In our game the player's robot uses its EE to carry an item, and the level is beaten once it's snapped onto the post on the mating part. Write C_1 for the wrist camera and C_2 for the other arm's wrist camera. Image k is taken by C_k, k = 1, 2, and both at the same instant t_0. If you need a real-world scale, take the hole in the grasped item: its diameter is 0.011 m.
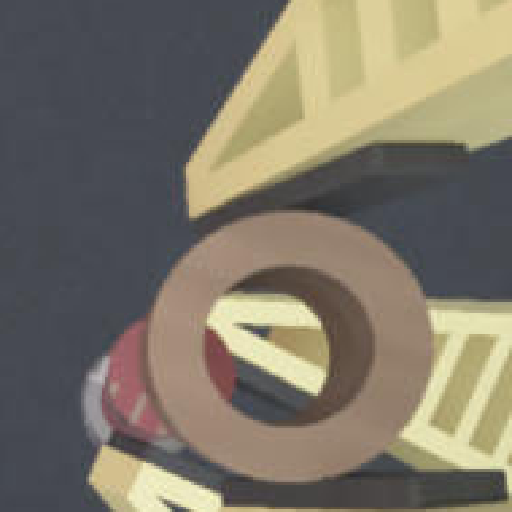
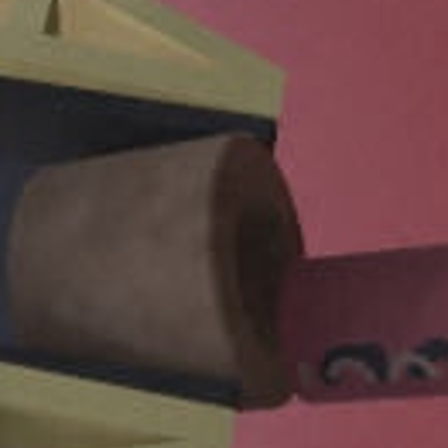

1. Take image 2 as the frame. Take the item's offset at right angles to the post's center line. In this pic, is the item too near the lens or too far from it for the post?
Too near
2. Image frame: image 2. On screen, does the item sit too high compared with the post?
Yes
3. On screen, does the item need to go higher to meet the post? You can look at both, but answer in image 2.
No
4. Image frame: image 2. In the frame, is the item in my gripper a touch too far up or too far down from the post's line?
up
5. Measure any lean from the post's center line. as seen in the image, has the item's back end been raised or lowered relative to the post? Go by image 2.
it's been lowered.
